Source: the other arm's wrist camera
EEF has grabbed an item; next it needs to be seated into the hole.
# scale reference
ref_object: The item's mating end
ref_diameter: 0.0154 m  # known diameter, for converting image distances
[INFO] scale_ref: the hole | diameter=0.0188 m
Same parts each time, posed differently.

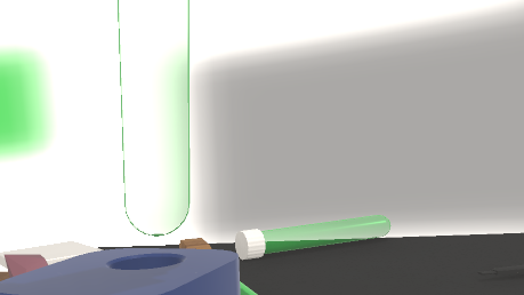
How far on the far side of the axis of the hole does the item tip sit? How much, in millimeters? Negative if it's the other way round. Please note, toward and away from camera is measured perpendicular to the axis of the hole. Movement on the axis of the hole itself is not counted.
-5

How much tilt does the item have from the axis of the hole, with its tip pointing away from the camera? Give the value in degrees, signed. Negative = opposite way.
4

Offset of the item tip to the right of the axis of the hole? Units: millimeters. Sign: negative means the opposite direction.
3

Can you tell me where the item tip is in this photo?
(157, 235)

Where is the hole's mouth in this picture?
(145, 261)

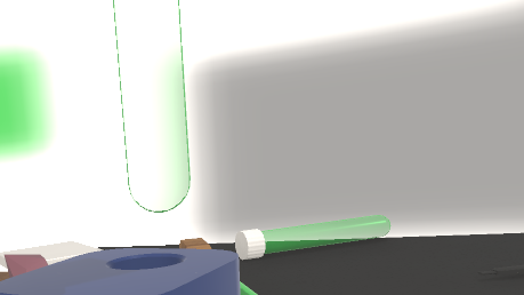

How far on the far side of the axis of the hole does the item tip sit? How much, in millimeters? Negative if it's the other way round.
3

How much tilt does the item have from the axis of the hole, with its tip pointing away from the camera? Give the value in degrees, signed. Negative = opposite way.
0

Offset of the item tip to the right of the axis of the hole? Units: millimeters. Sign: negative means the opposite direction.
5

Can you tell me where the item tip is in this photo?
(161, 212)

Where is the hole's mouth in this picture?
(145, 261)

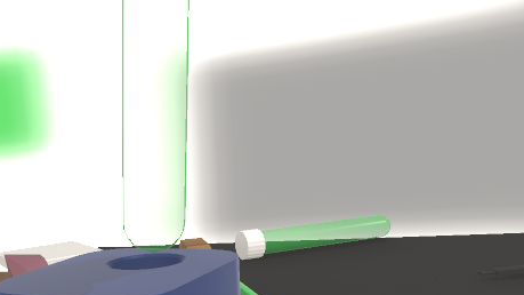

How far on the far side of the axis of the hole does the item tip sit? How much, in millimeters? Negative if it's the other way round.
-1

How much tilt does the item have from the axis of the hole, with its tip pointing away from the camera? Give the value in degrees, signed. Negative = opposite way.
-3

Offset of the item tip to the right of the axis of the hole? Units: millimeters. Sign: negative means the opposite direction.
2

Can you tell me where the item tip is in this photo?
(153, 251)

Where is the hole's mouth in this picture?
(145, 261)

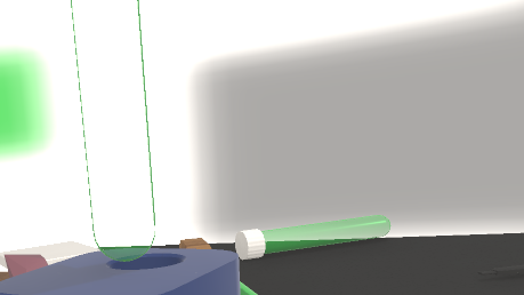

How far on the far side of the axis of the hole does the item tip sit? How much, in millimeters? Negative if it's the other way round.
-4

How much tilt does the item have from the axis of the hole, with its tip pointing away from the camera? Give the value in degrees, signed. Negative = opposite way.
0

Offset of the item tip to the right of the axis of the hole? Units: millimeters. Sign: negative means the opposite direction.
-5

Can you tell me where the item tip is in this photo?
(126, 260)

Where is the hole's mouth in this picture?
(145, 261)

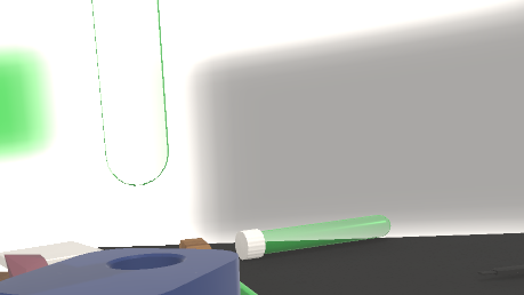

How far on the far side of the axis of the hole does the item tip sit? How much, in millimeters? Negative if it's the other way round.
0

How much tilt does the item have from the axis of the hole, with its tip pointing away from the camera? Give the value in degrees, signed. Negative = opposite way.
0

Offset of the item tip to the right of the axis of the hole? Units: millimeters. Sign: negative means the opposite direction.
0

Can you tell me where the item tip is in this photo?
(139, 185)

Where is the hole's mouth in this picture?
(145, 261)

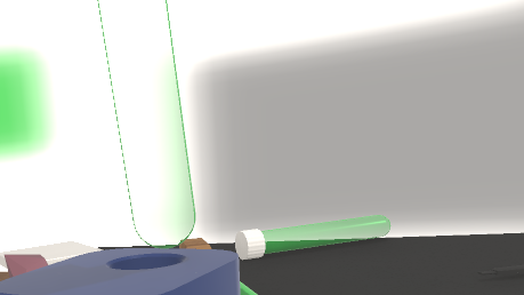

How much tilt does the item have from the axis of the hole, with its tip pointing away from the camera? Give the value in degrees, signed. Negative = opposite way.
3

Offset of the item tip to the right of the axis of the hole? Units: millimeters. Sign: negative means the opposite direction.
6

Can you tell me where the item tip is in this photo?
(168, 247)

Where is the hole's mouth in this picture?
(145, 261)

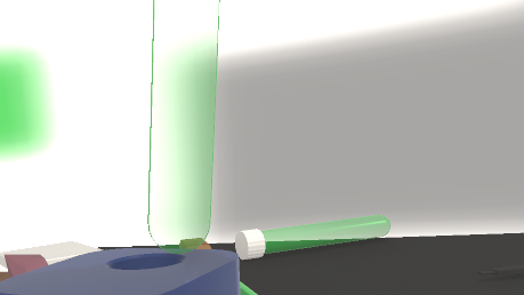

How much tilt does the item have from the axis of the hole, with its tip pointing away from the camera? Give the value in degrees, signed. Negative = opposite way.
-4

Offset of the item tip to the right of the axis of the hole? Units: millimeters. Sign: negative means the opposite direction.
8

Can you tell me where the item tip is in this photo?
(177, 252)

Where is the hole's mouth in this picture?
(145, 261)

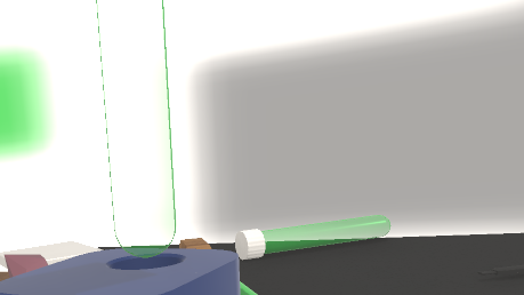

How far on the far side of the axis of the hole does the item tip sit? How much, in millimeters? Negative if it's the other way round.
0

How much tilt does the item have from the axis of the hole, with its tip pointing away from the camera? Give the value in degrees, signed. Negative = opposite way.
0

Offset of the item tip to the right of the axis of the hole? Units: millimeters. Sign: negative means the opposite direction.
0

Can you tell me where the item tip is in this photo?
(146, 256)

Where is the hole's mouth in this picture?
(145, 261)
